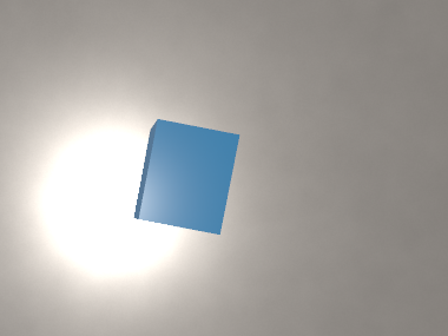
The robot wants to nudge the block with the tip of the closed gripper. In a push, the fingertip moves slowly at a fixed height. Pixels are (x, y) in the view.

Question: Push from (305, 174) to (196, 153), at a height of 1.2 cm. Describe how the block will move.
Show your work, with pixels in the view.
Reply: In the view, it goes mostly left.
The center of mass is at (183, 179).
The push's line passes above the center of mass.
Pushing left, above the center of mass, turns it counterclockwise.
Answer: It slides, and turns counterclockwise by about 15° (seen from above).
